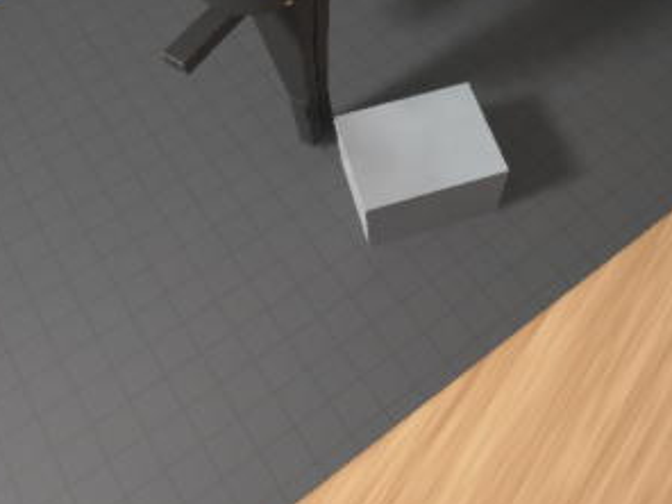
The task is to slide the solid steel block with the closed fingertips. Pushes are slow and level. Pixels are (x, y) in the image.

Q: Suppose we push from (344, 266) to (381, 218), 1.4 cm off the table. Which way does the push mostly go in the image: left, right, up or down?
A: up

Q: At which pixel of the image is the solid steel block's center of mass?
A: (418, 165)

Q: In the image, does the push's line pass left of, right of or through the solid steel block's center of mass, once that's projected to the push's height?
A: Through it

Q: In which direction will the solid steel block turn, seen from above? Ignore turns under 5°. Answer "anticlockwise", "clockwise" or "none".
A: none
